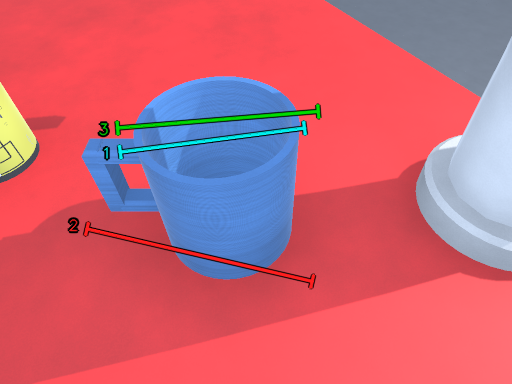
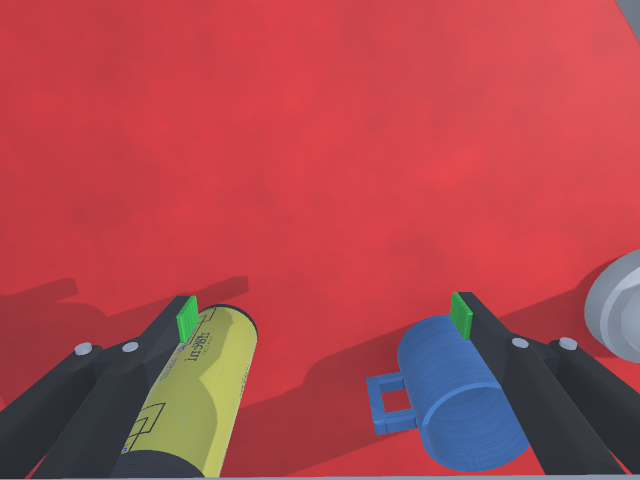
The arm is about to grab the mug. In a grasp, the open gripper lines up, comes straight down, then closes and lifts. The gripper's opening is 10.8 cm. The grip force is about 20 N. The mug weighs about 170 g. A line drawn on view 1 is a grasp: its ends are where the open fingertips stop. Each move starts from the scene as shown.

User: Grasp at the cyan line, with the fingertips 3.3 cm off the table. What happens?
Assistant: A finger catches its edge, and pushes it aside.

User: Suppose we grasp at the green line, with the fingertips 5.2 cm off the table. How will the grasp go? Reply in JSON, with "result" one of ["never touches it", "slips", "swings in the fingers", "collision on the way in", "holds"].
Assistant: {"result": "slips"}
